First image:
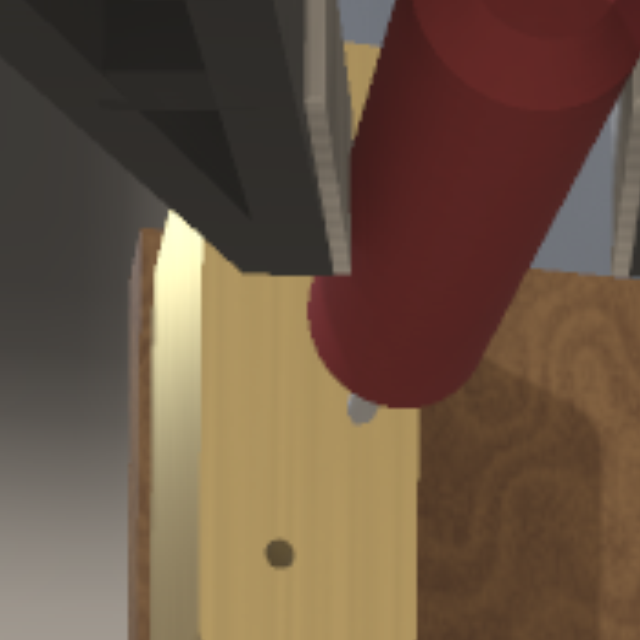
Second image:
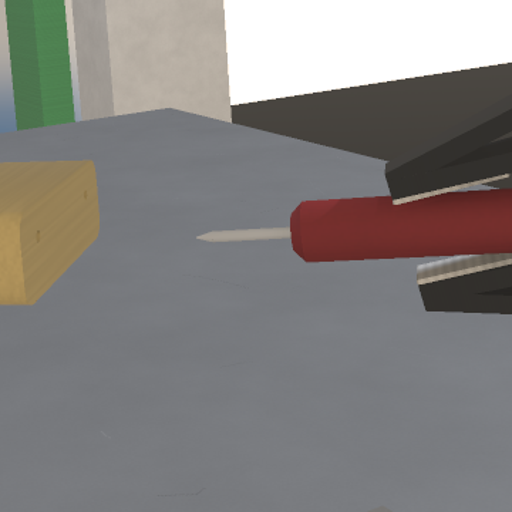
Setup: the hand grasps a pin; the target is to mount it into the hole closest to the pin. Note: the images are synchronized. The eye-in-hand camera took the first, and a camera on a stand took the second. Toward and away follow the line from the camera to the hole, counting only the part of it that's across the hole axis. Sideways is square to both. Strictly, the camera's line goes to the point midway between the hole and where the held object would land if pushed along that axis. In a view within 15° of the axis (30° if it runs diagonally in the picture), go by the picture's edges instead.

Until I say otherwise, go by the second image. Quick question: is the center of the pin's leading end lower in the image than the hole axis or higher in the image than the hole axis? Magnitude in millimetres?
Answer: lower, 0.4 mm

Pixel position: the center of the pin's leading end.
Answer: (196, 237)

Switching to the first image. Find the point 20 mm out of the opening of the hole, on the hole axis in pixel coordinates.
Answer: (322, 476)

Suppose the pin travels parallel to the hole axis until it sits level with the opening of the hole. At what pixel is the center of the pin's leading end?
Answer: (288, 544)

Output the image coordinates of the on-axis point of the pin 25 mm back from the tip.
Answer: (414, 277)

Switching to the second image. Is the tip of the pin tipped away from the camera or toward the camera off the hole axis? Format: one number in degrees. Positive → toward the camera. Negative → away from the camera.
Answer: -1

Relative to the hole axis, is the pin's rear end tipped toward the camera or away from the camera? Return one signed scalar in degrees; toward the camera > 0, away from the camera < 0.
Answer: +1

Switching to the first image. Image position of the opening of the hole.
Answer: (280, 554)

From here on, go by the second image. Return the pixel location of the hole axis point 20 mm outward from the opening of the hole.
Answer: (144, 235)

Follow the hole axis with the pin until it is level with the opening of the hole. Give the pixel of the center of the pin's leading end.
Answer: (39, 239)

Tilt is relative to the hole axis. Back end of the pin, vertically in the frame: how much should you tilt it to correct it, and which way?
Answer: 3°, down

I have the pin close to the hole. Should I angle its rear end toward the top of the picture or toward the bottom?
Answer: Bottom

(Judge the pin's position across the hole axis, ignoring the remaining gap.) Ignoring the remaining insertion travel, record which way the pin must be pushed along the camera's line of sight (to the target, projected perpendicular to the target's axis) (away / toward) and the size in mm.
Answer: Toward, 0.9 mm

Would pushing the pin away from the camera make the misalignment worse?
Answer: Yes

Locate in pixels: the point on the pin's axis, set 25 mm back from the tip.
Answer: (339, 229)

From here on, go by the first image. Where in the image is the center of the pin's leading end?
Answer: (355, 423)

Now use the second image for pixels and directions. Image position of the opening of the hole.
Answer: (38, 236)

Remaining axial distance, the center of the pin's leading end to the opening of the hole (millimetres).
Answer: 29.3 mm
